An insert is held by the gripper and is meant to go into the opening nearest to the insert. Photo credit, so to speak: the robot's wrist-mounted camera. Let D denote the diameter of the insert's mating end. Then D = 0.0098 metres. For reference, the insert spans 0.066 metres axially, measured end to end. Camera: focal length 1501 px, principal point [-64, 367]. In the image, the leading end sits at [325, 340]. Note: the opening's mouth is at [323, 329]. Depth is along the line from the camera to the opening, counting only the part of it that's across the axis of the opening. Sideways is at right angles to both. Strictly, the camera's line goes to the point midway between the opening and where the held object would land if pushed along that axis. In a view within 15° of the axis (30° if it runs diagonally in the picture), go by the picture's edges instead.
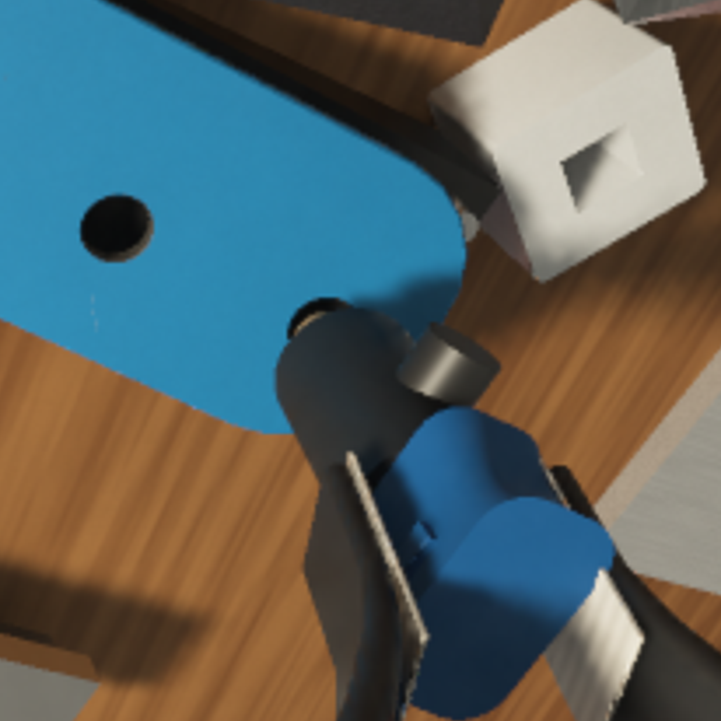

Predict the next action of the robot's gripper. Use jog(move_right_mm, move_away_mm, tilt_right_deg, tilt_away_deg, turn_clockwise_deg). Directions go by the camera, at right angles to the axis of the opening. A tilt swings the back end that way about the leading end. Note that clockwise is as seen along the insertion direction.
jog(0.5, 2.2, -1, 2, 0)
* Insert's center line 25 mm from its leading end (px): [376, 423]
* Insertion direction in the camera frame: [-0.02, -0.48, 0.88]
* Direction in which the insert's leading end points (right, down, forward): [-0.03, -0.44, 0.90]
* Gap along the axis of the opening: 6.6 mm
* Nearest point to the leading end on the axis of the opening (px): [334, 350]
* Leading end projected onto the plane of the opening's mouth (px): [314, 319]
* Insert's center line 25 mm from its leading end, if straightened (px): [374, 430]
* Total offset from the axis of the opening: 2.2 mm
